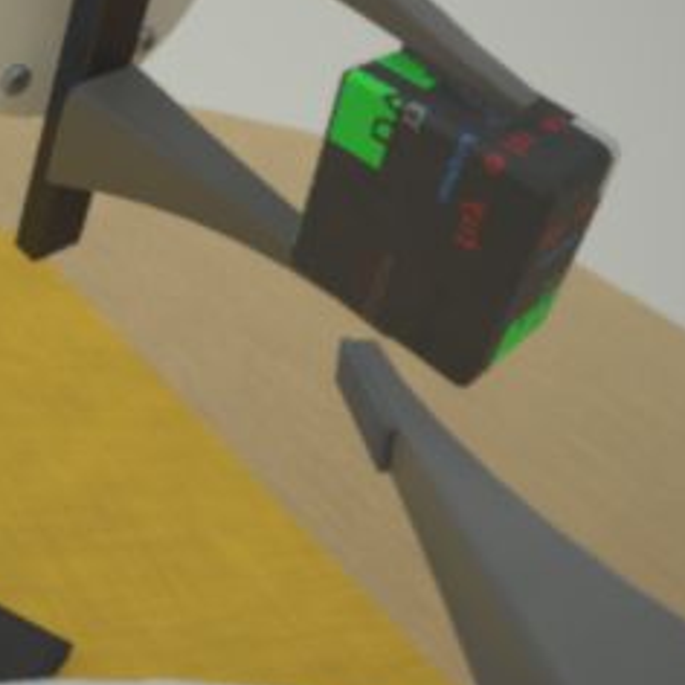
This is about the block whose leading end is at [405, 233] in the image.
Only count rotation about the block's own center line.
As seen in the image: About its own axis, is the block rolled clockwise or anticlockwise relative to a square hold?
anticlockwise
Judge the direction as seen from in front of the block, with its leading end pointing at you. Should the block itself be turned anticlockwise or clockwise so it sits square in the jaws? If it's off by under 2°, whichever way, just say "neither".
clockwise
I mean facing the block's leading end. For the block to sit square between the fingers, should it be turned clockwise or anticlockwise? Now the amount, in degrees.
clockwise, 7°
